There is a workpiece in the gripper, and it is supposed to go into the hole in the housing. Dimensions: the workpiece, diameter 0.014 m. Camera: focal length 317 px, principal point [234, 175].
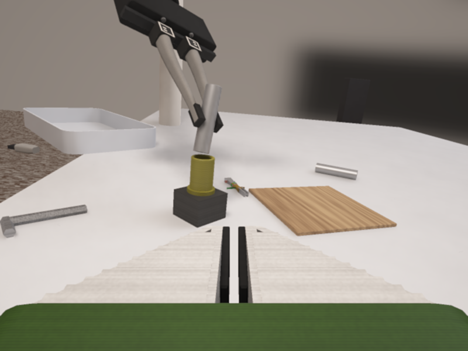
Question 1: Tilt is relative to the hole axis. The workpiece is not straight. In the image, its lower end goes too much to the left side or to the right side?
left

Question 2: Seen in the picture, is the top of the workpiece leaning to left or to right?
right

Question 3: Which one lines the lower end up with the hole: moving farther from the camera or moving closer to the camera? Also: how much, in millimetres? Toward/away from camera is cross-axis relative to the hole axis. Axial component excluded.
Unclear from this view: somewhere between 11.0 mm closer and 4.0 mm farther. I'd look again from closer, or from another side.

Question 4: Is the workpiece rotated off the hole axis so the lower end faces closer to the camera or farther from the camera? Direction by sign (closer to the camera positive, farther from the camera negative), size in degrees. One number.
15

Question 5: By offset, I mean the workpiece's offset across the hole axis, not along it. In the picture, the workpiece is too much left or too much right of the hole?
Too much left
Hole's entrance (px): [203, 157]
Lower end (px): [201, 152]
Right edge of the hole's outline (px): [211, 157]
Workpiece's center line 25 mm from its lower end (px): [206, 123]
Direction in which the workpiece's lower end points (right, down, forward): [-0.19, 0.98, 0.02]
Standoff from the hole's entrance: 3.4 mm
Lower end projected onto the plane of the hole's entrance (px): [200, 156]
